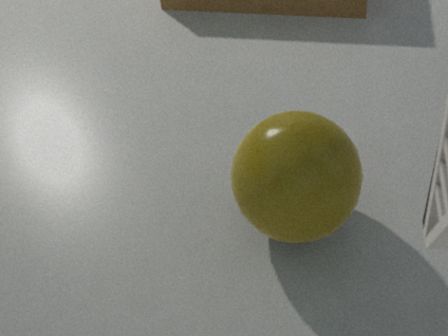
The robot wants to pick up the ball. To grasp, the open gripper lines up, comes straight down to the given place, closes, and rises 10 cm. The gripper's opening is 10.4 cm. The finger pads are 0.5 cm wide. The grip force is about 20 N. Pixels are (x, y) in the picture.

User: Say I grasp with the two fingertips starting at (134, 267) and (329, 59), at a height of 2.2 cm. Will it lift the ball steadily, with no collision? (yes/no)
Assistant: no
